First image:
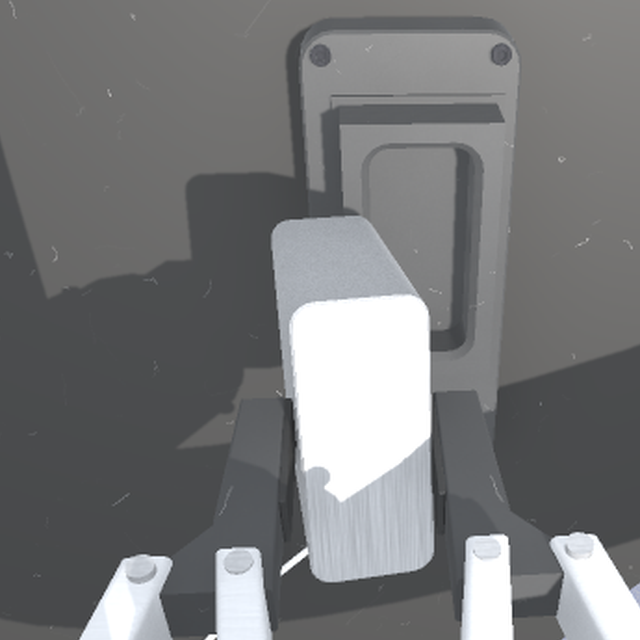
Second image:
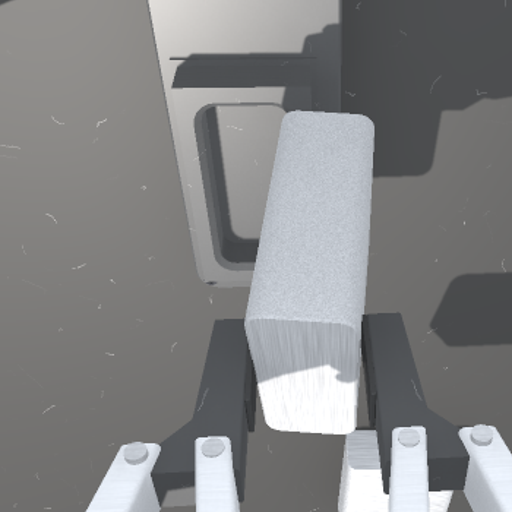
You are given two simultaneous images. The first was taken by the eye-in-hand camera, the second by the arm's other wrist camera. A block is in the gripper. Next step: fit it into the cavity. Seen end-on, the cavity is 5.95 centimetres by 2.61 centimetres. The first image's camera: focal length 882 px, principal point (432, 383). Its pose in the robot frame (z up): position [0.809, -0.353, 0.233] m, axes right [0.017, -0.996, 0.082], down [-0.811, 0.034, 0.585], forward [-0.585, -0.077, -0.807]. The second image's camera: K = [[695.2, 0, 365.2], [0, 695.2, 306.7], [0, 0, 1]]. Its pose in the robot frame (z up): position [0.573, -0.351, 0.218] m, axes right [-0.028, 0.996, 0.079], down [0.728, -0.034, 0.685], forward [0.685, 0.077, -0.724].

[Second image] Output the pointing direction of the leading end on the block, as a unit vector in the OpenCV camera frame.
[0.06, -0.83, 0.56]
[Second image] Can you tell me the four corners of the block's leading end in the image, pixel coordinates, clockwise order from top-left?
(283, 110), (373, 115), (367, 251), (295, 247)
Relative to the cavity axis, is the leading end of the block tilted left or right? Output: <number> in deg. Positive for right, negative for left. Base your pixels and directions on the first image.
-8
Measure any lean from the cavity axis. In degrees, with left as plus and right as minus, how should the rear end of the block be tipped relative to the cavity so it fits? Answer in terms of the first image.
+8°
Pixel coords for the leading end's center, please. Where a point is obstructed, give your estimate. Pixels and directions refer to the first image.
(329, 331)
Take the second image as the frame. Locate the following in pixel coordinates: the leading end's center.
(329, 188)
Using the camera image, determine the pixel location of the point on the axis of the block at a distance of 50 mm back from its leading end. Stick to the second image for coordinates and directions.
(312, 331)
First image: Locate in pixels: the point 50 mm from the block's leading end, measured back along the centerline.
(356, 414)
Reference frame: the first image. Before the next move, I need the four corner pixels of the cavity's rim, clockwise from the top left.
(368, 151), (476, 150), (466, 354), (374, 357)
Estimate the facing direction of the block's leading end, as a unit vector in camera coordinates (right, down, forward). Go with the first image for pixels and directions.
[-0.21, -0.38, 0.90]
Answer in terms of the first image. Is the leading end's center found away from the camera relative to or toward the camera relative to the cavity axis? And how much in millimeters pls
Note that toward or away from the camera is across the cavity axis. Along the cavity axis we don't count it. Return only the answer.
Away, 11 mm
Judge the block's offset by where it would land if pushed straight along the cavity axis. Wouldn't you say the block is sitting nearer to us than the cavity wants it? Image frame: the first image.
No
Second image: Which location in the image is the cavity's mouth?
(252, 194)
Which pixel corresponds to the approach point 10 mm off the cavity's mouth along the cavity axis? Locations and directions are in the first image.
(424, 280)
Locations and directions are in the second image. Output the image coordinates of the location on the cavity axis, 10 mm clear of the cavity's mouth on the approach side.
(251, 213)
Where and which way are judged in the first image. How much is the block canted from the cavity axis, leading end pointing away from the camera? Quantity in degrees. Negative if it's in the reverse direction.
12
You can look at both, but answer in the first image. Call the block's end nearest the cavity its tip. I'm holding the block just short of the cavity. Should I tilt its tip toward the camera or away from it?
Toward the camera.
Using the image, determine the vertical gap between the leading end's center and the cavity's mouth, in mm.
15 mm
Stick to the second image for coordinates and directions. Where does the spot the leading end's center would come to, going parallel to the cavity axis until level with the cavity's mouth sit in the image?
(327, 162)
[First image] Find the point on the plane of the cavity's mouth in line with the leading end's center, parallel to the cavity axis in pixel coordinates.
(330, 301)
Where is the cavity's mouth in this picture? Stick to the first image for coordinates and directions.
(421, 261)
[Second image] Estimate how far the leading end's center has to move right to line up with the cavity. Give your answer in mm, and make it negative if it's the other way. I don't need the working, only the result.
-24
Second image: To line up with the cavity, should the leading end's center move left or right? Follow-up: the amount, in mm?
Left, 24 mm
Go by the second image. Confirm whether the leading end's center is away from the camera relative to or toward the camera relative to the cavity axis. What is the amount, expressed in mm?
Toward, 13 mm
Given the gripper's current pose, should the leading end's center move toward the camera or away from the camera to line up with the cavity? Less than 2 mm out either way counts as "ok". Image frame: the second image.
Away
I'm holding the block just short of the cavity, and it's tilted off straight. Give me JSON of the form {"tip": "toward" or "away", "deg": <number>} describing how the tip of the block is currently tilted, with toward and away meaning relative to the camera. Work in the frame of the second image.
{"tip": "toward", "deg": 13}
